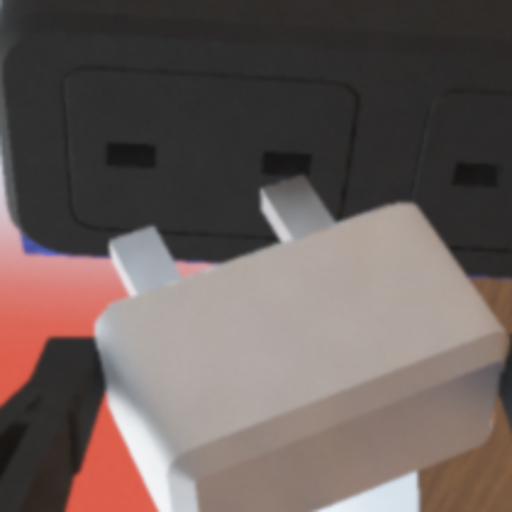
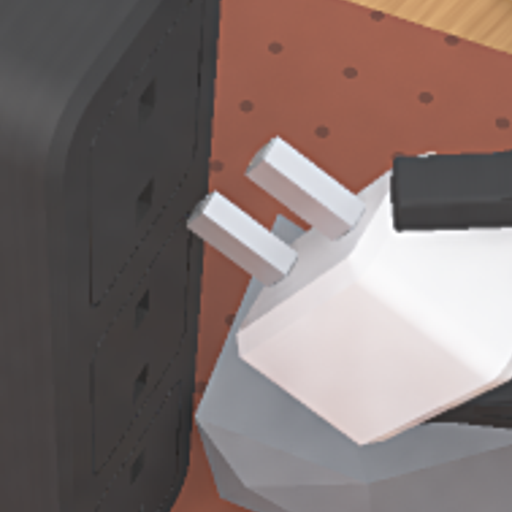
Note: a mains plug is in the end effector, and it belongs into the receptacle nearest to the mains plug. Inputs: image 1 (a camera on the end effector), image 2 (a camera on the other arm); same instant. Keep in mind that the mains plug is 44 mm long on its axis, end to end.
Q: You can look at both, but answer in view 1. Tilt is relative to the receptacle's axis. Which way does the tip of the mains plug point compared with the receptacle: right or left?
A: Left
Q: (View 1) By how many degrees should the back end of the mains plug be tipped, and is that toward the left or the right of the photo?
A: 25°, toward the left.
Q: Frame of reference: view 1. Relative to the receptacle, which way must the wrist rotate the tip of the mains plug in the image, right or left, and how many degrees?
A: Right, 25 degrees
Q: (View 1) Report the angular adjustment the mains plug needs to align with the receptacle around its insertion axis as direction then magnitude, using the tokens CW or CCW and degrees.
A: CW 5
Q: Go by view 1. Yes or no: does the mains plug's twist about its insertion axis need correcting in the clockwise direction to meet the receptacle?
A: Yes
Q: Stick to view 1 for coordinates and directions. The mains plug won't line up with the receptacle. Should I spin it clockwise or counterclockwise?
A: Spin it 5° clockwise.
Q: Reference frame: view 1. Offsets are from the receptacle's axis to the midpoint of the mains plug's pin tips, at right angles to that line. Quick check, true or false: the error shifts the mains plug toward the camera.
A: True
